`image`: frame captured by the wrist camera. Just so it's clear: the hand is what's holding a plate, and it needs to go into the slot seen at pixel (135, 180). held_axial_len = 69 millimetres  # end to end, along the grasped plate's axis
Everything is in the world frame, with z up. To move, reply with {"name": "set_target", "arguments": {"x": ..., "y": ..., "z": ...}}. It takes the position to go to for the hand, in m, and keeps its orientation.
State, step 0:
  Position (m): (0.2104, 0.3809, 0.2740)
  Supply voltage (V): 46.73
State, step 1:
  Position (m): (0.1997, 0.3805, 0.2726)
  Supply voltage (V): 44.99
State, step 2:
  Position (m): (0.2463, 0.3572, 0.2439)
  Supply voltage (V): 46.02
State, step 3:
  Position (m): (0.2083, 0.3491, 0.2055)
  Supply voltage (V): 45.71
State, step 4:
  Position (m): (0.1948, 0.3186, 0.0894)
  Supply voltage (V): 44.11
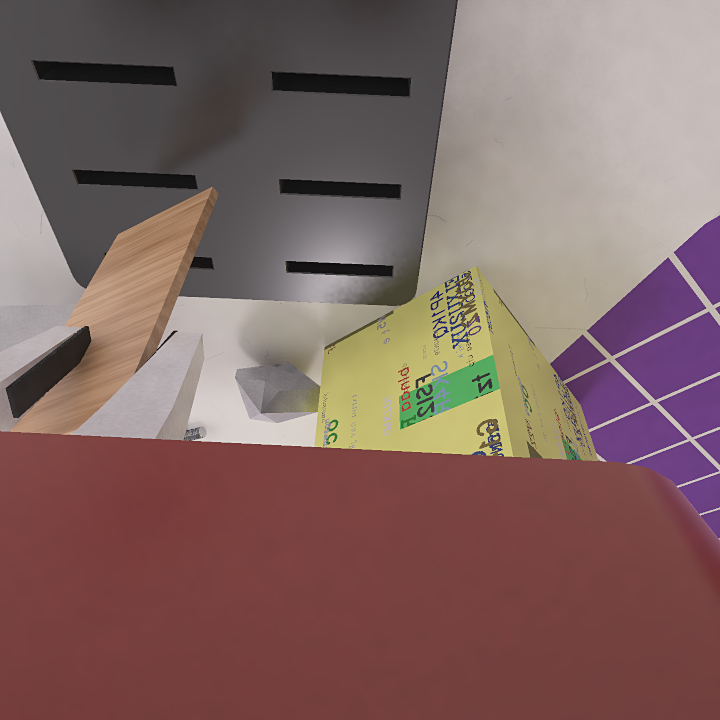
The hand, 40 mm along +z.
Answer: {"name": "set_target", "arguments": {"x": 0.1948, "y": 0.3186, "z": 0.1294}}

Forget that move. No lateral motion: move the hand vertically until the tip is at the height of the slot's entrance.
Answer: {"name": "set_target", "arguments": {"x": 0.1948, "y": 0.3186, "z": 0.0734}}
